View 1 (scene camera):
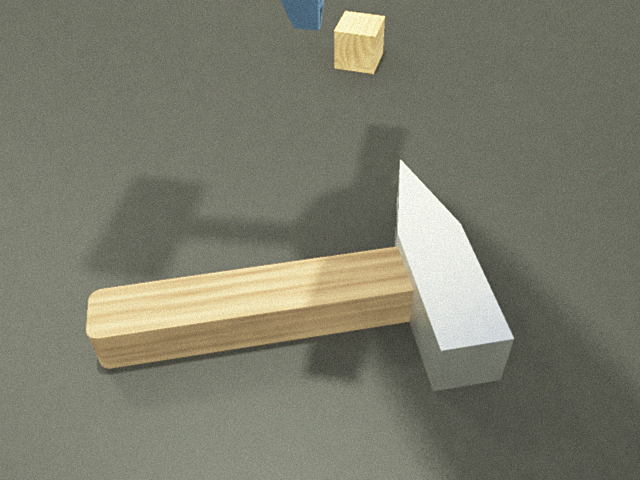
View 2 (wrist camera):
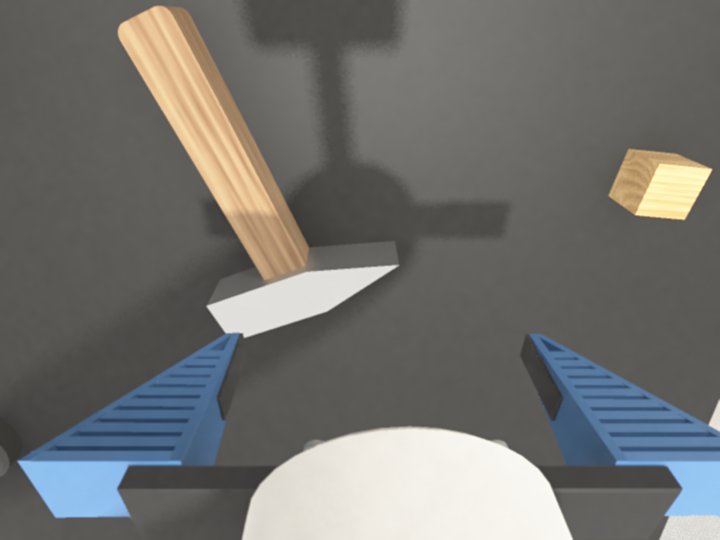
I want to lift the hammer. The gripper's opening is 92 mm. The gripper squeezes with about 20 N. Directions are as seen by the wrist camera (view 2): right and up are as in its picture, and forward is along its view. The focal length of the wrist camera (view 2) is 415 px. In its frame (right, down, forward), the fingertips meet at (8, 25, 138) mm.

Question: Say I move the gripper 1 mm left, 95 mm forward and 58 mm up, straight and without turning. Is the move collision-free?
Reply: Yes
